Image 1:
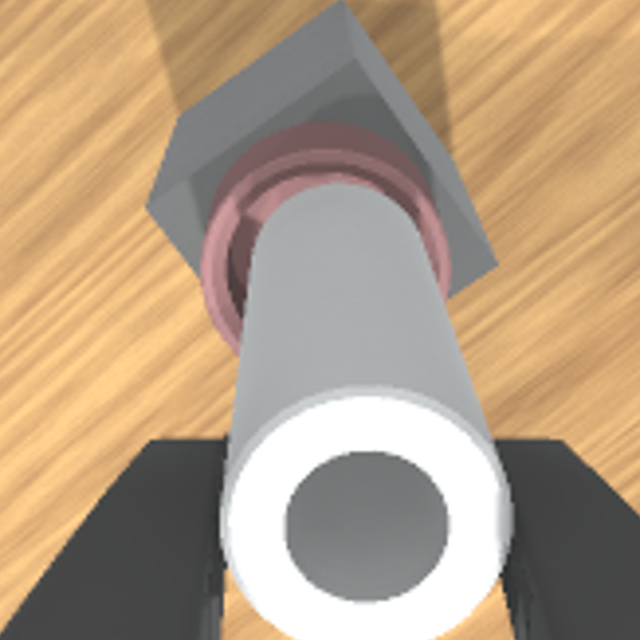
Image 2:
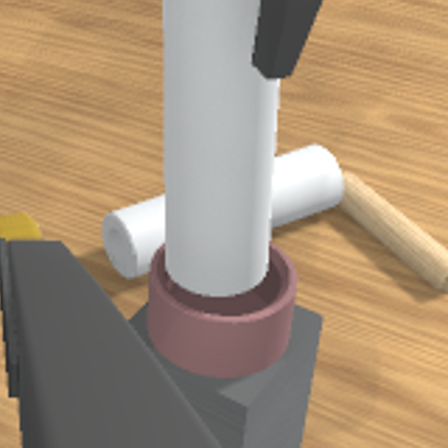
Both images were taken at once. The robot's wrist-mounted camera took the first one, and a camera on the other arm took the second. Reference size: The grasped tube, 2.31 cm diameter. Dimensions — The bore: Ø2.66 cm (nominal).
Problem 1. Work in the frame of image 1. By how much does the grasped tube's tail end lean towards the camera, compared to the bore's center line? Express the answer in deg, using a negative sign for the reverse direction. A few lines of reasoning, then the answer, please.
Leading end at x=338, y=270
50 mm back along its center line: x=352, y=393
If it were straight, that would be at x=352, y=418
The difference has a component of 25.4 px nearer to the camera
At about 9.27 px/mm, that's 25.4 / 9.27 = 2.7 mm
Its tail end leans asin(2.7 / 50) = 3° that way, so its leading end points further from the camera
Answer: 3
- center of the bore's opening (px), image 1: x=325, y=273
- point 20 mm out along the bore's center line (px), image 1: x=328, y=323
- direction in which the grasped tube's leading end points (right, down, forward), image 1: [0.00, -0.31, 0.95]
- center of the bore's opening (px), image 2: x=222, y=271
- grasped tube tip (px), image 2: x=216, y=262
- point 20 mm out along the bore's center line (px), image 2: x=229, y=203
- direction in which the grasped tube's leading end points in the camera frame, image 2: [0.12, 0.78, 0.61]
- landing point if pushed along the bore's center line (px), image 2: x=215, y=267
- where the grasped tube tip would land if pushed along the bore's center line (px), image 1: x=338, y=266

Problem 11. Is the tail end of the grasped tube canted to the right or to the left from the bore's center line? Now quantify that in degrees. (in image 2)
left, 3°

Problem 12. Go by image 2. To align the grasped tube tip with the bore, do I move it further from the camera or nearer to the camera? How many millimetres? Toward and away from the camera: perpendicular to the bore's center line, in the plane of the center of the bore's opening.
nearer, 1.1 mm
